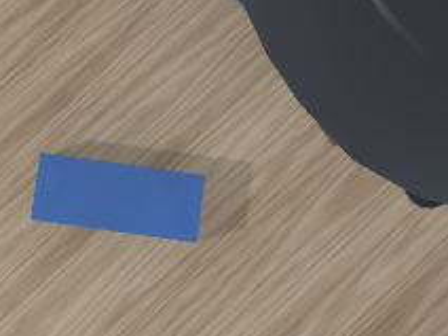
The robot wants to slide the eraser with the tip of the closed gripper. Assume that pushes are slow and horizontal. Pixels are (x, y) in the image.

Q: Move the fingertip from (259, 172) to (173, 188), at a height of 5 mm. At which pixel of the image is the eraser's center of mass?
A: (118, 197)

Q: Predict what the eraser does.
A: It slides along with almost no turn.
